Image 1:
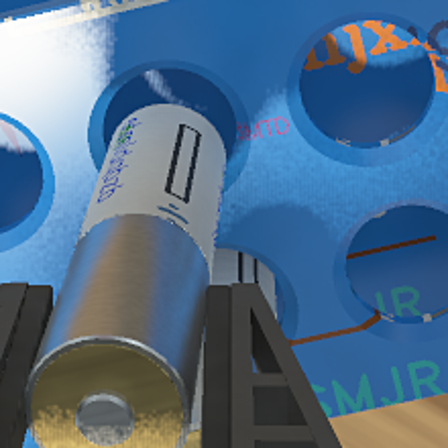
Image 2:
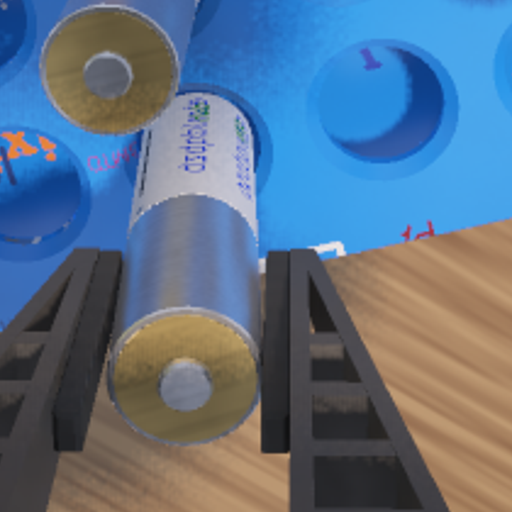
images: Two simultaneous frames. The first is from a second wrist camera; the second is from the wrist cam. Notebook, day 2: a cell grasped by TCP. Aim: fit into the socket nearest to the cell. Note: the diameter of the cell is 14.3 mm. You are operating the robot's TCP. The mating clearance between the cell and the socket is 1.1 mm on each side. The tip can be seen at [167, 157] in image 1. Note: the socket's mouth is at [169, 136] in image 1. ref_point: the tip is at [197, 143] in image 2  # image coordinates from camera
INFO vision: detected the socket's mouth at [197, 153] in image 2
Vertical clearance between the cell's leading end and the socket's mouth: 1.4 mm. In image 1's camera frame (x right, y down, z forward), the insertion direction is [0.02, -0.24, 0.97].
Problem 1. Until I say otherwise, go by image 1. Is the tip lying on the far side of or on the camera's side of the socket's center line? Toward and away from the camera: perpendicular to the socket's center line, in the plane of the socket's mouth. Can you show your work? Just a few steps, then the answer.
Image 1: tip at [167, 157], socket at [169, 136]
Image 2: tip at [197, 143], socket at [197, 153]
Let g be the gap along the axis, d the offset away from image 1's camera, and s the offset to the right in image 1
s ≈ 0.1 mm
In image 1 it looks 2.5 mm out along the axis: 0.4 g + 0.91 d = 2.5
In image 2 it looks -1.3 mm out along the axis: 0.44 g - 0.9 d + 0.05 s = -1.3
Solving: g = 1.4 mm, d = 2.1 mm
So: far side
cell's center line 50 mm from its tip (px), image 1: [106, 413]
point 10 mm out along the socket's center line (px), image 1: [165, 172]
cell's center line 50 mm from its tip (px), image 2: [185, 380]
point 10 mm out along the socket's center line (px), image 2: [191, 189]
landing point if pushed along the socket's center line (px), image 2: [198, 138]
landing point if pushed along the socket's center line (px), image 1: [168, 152]
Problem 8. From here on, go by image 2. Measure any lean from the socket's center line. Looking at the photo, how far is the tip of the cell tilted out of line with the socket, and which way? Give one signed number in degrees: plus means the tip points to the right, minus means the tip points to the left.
-3°
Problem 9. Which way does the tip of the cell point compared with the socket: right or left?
Left
